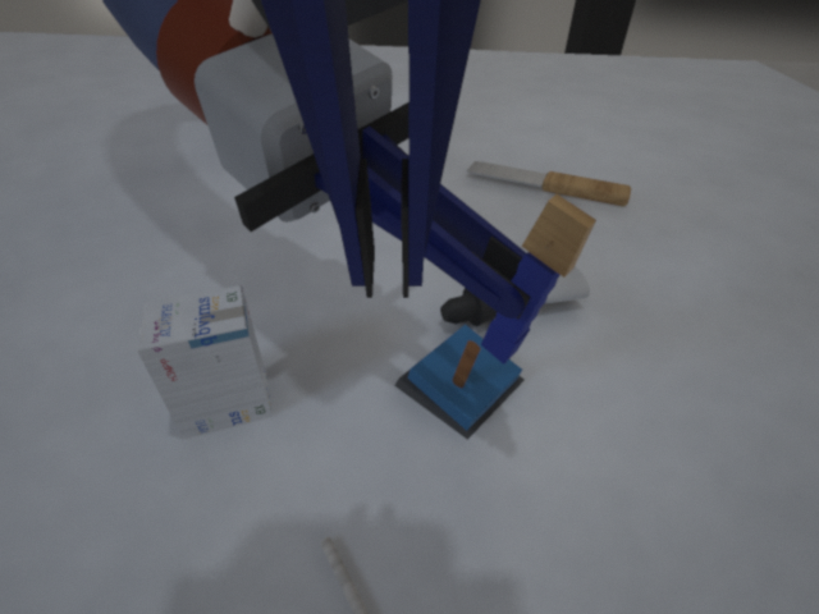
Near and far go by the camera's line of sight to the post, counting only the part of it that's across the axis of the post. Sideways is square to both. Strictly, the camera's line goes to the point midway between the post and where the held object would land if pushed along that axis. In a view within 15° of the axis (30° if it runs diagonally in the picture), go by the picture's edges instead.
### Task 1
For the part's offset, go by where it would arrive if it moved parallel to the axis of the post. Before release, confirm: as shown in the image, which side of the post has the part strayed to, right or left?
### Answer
Right
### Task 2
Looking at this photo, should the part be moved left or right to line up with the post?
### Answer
It should be moved left.
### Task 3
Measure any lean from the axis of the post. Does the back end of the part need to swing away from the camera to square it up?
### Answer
Yes
